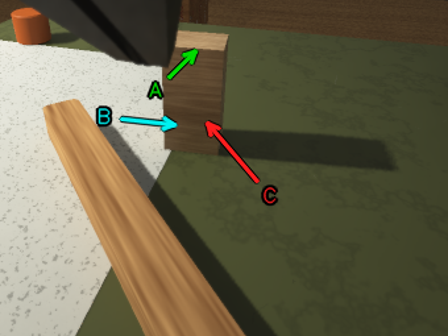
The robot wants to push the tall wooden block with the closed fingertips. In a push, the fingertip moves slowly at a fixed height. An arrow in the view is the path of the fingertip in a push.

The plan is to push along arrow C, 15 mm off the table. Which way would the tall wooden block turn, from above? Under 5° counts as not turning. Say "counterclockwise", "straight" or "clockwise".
counterclockwise
